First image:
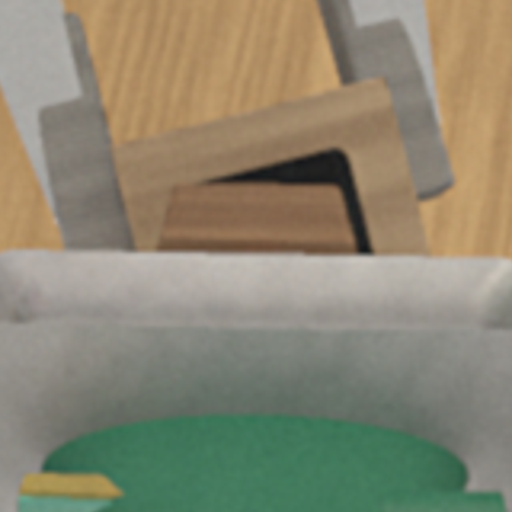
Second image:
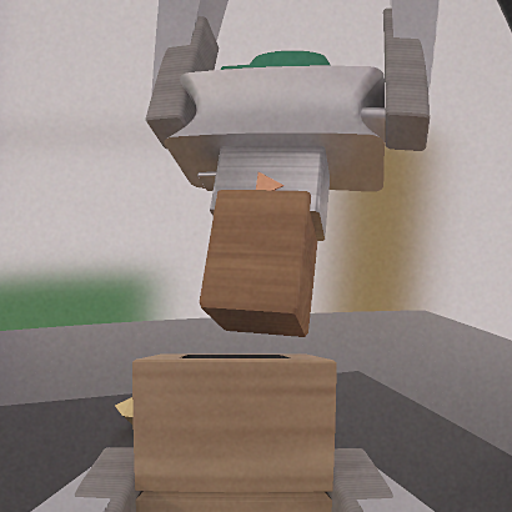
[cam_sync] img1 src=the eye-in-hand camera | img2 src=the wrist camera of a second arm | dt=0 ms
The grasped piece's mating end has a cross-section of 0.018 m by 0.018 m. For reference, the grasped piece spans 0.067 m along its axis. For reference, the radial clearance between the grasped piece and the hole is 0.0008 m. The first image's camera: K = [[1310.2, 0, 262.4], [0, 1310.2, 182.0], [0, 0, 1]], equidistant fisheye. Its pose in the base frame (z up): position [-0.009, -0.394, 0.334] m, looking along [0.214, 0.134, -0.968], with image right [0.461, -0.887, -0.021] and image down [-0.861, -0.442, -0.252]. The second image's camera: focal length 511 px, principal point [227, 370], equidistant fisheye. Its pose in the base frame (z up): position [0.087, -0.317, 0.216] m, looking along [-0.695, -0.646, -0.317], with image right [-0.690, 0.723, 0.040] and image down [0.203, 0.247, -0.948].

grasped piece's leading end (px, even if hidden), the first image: [255, 263]
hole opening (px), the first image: [285, 249]
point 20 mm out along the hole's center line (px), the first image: [306, 256]
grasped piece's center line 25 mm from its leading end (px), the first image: [255, 340]
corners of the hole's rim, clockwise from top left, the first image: [179, 187], [346, 144], [388, 309], [223, 354]
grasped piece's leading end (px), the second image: [256, 323]
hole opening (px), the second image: [234, 356]
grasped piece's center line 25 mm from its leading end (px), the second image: [271, 205]
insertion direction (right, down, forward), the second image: [0.00, 1.00, 0.06]
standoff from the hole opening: 6.3 mm
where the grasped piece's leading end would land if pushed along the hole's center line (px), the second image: [256, 356]
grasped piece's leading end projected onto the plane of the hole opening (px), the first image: [250, 261]

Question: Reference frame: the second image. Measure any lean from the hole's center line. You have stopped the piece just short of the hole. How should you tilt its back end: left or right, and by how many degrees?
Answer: Left, 8°

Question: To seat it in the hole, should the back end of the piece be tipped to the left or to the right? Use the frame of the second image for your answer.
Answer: left

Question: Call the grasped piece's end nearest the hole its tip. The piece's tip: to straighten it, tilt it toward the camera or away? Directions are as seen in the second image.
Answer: Away, by 12°.

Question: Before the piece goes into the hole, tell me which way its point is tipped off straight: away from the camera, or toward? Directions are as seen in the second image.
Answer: Toward

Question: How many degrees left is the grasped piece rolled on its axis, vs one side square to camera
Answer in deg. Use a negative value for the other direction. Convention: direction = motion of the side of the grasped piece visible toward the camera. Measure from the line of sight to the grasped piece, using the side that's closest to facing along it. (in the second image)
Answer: +14

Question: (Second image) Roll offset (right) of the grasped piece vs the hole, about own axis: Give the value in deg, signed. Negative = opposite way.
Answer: -15

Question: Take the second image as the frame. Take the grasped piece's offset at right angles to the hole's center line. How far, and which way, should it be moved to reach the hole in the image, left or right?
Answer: 4.1 mm left
